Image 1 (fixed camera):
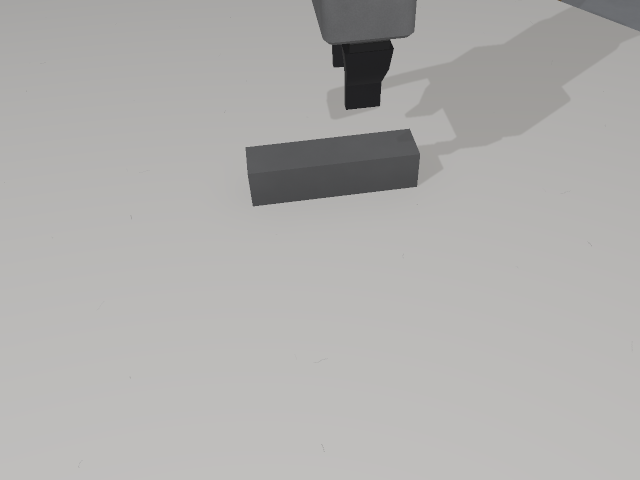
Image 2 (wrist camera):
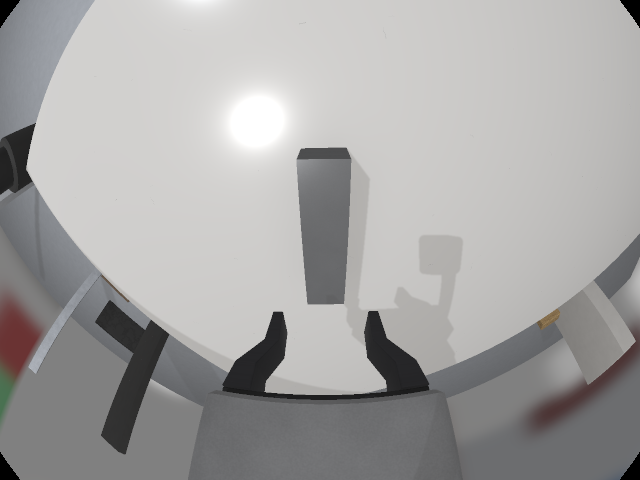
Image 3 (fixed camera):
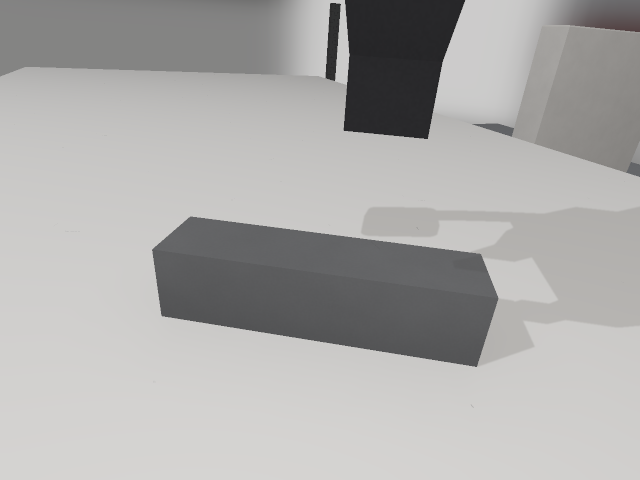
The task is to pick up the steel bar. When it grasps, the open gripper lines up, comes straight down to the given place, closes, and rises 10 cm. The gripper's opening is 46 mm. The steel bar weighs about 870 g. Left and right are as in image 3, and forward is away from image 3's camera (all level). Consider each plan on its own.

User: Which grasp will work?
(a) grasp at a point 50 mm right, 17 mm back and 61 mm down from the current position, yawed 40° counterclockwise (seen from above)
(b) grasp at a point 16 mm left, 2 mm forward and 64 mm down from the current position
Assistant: (b)

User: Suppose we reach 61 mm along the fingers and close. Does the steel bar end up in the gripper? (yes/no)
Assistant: yes

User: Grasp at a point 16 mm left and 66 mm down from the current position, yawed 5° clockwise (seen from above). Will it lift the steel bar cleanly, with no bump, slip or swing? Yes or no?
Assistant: Yes

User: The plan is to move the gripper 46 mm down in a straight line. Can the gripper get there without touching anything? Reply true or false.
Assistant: true

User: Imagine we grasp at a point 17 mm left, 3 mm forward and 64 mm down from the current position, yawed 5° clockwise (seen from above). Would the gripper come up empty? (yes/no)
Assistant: no

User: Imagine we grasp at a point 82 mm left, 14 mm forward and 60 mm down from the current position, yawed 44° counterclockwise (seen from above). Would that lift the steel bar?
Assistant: No

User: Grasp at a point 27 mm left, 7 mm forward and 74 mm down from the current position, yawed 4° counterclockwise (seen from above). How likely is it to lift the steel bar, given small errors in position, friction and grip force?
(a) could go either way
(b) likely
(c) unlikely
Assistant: b

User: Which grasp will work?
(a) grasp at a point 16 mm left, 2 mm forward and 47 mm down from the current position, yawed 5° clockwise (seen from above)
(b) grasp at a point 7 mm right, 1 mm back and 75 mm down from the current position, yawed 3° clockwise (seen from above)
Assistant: (b)
